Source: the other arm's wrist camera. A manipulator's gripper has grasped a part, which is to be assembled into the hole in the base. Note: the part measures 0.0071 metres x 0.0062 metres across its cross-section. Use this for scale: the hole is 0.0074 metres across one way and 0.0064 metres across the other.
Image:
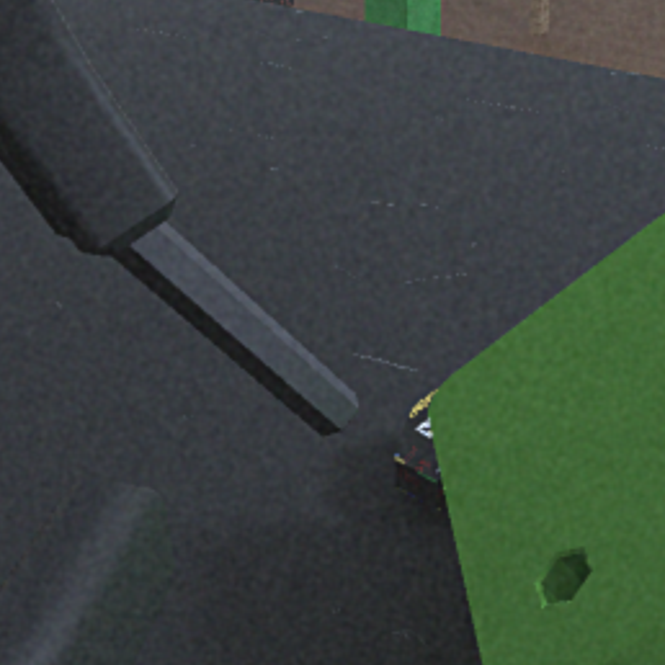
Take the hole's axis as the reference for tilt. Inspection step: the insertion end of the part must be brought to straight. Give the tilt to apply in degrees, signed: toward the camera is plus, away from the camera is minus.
2°
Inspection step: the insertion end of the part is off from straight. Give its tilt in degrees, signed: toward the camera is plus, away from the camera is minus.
-2°
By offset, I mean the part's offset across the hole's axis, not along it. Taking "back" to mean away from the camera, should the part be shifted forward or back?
forward
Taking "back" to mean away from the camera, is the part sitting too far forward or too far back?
too far back
